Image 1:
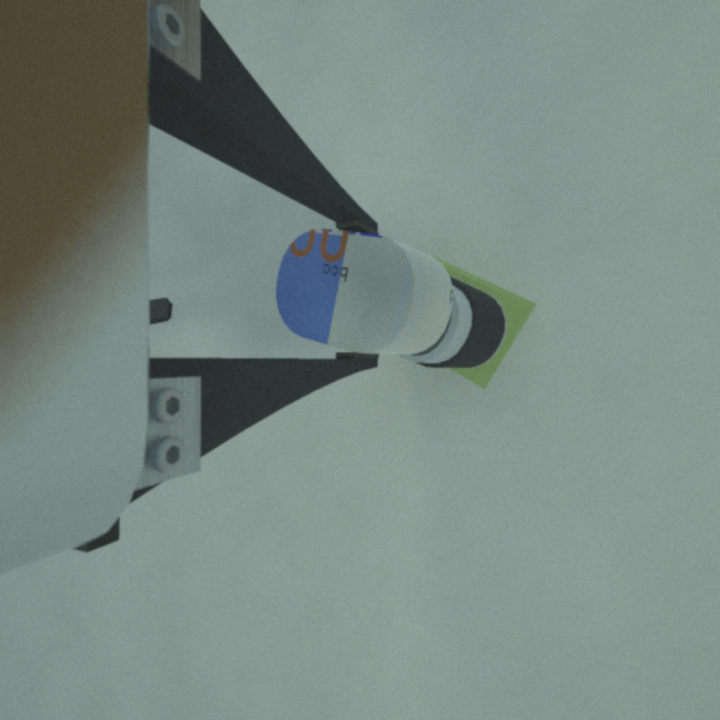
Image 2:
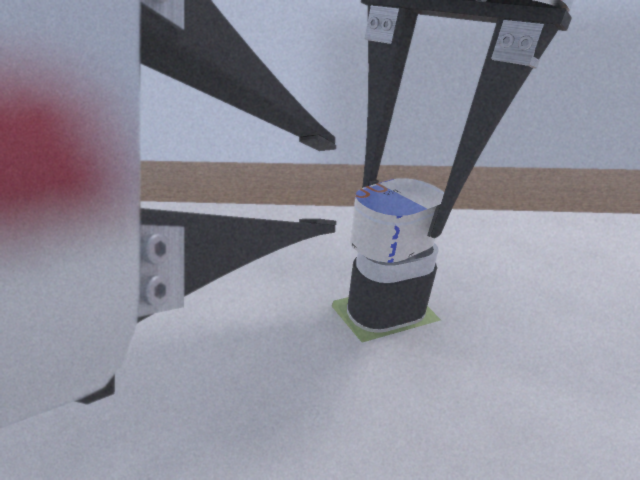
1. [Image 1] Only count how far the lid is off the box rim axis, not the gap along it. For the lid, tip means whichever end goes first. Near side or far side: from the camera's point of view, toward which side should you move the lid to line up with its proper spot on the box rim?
Near side
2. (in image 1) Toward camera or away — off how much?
4 mm away from the camera.
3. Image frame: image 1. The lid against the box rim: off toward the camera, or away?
away
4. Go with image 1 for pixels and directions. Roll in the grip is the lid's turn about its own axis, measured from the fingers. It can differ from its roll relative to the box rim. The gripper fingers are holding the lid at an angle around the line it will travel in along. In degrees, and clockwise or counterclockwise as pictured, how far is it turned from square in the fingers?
14 degrees, clockwise
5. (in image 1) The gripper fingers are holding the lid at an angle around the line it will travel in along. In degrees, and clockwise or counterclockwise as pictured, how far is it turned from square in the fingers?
14 degrees, clockwise
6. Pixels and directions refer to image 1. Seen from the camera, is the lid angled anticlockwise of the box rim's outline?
Yes
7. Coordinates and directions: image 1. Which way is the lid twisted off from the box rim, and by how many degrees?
Counterclockwise, 15°
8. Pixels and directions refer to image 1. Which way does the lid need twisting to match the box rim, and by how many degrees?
Clockwise, 15°
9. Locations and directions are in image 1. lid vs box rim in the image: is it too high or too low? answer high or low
high
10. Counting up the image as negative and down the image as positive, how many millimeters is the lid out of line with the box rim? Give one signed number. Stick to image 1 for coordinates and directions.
-2 mm
